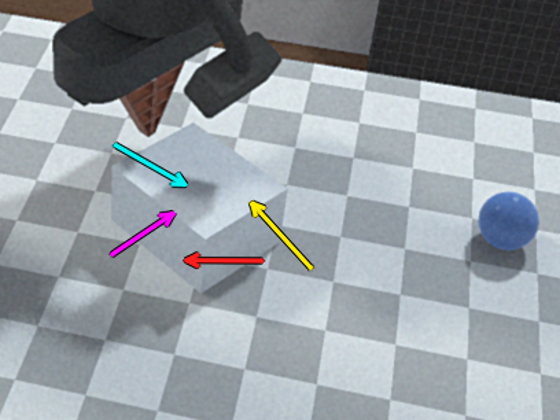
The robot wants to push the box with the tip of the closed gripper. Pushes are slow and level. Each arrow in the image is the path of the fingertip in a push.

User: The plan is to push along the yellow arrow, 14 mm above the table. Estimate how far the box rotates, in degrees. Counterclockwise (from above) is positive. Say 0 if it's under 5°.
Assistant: 19
